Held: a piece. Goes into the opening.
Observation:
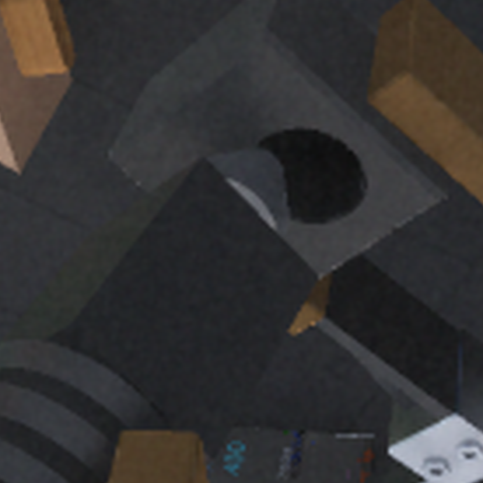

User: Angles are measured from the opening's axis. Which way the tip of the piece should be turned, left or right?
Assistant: It should be turned to the left.
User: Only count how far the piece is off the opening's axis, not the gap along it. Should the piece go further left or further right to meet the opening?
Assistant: right
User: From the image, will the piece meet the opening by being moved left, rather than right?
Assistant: No
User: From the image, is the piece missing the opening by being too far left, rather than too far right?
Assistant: Yes
